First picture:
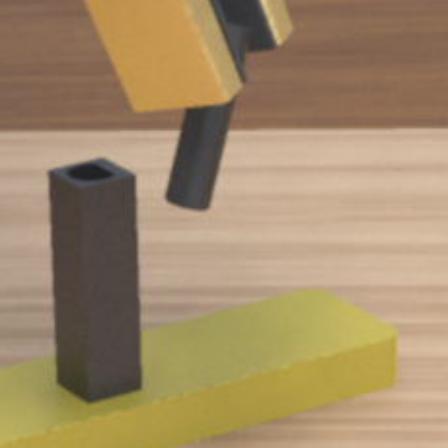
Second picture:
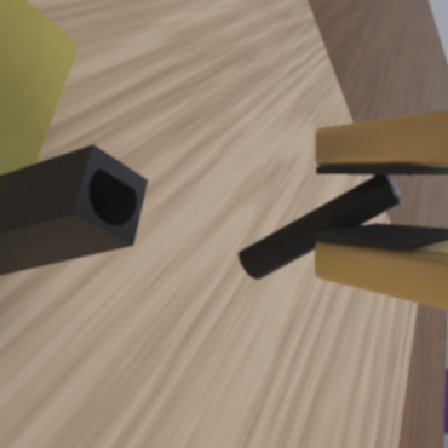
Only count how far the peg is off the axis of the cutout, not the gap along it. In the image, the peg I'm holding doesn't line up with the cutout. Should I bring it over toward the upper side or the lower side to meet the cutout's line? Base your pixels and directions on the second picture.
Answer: upper
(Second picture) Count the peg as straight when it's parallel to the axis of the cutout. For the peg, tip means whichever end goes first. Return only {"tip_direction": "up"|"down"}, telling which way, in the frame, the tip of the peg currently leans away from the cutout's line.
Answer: {"tip_direction": "down"}
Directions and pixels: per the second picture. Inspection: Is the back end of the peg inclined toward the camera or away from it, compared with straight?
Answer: The back end is inclined 8° away from the camera.
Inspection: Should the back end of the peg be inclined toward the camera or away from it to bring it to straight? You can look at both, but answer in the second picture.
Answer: The back end should be inclined 8° toward the camera.
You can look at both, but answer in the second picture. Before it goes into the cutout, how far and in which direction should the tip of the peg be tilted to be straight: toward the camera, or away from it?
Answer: 8° away from the camera
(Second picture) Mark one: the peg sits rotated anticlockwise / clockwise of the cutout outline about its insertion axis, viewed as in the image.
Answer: anticlockwise
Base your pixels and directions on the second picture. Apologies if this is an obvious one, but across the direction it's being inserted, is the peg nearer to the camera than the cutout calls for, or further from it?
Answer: further
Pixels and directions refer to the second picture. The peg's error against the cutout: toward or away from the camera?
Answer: Away
